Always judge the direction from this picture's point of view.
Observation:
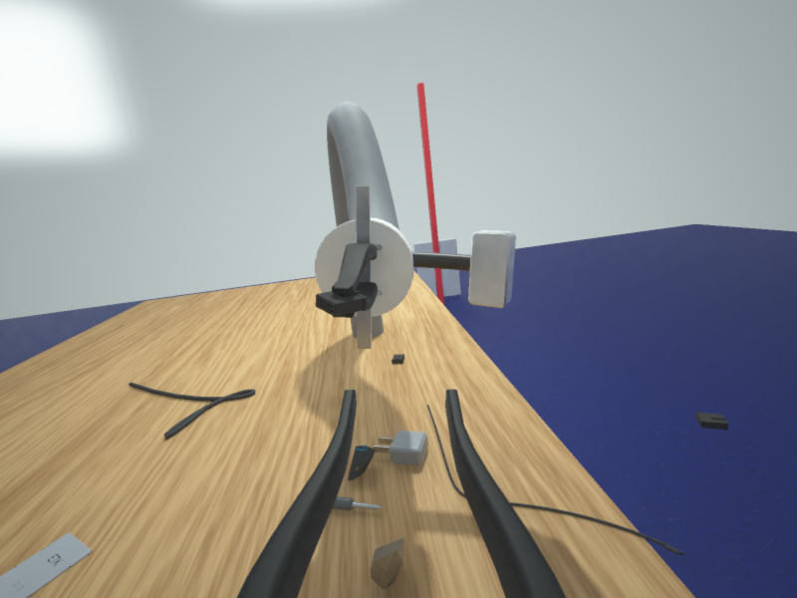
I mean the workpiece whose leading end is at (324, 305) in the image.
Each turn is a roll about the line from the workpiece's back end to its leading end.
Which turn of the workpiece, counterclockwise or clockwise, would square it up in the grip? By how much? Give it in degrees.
Counterclockwise, 9°
